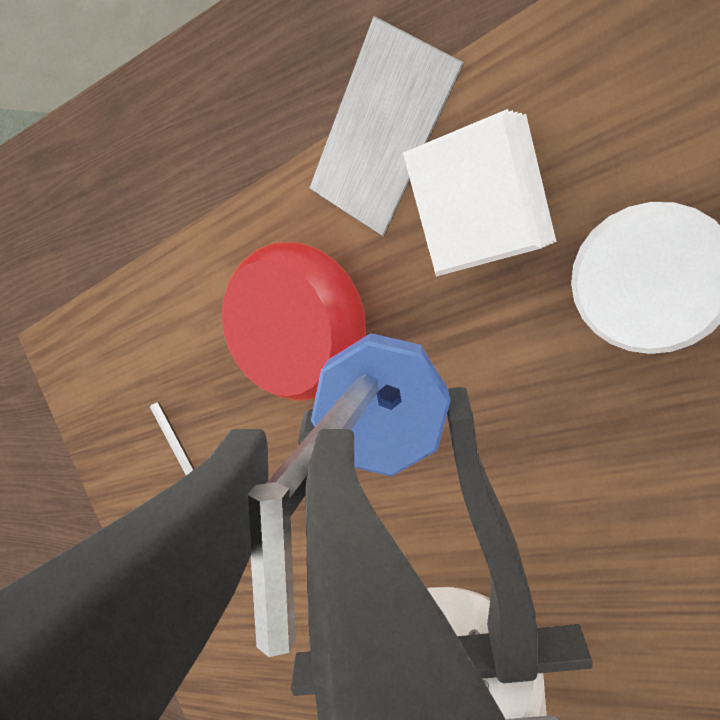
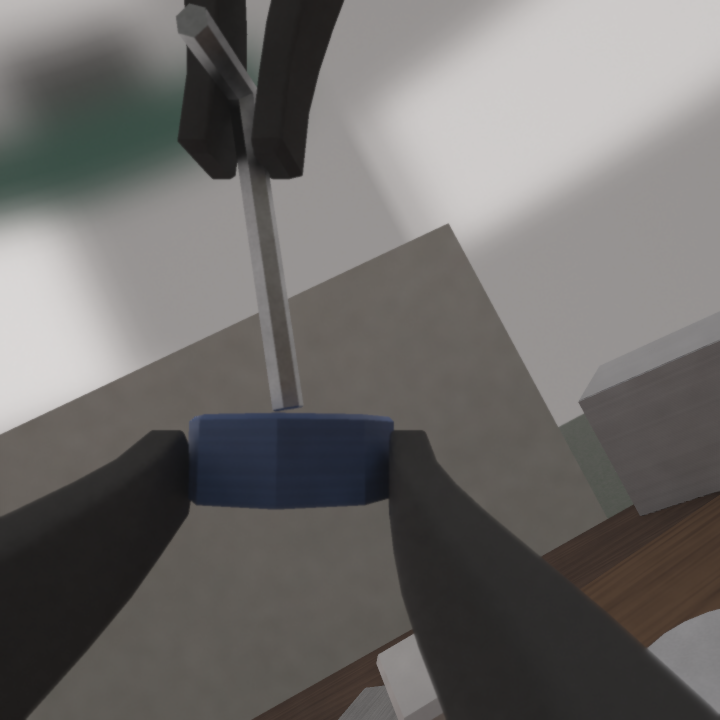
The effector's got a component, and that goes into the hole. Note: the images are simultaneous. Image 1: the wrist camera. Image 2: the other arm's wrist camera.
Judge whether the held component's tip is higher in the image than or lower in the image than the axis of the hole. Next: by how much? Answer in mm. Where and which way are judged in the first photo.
4.1 mm higher
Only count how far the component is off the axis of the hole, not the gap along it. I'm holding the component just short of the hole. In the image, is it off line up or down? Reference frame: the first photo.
up
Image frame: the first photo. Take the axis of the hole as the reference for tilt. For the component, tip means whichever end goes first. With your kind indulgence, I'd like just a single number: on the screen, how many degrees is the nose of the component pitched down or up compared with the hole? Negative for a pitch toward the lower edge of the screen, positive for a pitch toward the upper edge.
+3°
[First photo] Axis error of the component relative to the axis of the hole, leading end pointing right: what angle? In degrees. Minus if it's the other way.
9
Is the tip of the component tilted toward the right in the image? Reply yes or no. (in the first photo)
yes
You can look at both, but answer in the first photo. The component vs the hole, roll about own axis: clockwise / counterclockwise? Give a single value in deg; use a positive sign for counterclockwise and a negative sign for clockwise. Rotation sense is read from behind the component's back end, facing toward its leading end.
-10
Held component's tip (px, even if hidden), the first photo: (367, 384)
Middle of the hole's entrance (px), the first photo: (389, 397)
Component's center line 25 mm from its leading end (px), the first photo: (345, 413)
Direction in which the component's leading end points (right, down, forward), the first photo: [0.23, -0.24, 0.94]
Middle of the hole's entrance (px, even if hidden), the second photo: (310, 417)
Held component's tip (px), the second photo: (288, 409)
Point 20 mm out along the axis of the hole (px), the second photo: (311, 323)
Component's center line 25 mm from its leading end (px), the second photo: (272, 298)
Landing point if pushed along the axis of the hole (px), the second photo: (288, 418)
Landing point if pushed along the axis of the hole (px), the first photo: (368, 383)
